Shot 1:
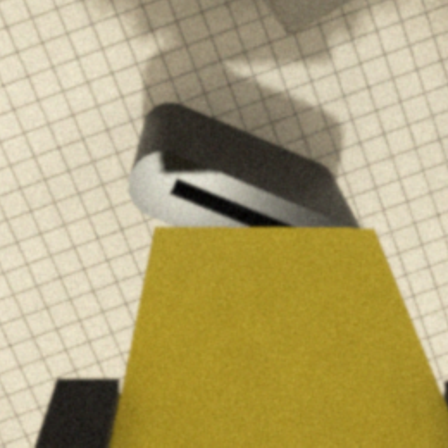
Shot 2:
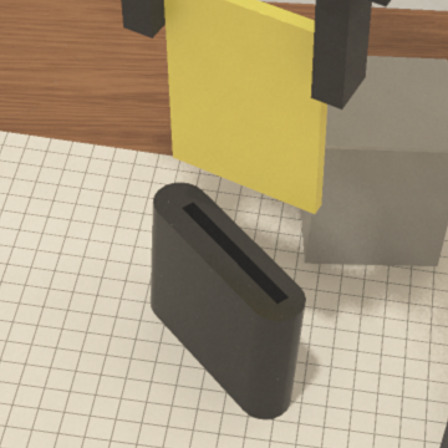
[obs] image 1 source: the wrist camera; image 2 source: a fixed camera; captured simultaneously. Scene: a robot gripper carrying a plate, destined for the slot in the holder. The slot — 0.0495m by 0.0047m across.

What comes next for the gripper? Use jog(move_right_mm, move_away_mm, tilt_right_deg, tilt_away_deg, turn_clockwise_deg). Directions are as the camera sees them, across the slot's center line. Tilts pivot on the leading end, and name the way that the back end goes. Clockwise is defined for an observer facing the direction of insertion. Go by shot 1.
jog(-0.2, 7.4, 3, -3, 24)
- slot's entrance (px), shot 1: (260, 222)
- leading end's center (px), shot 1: (264, 235)
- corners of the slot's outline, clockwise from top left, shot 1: (176, 177), (349, 249), (342, 264), (169, 194)
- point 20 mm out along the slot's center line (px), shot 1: (268, 257)
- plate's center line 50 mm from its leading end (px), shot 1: (280, 390)
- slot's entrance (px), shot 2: (234, 251)
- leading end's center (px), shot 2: (246, 181)
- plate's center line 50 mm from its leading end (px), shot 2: (246, 59)
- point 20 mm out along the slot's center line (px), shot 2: (238, 207)
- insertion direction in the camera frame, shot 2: [-0.12, 0.69, 0.71]
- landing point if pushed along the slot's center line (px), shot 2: (241, 235)
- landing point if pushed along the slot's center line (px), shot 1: (255, 195)
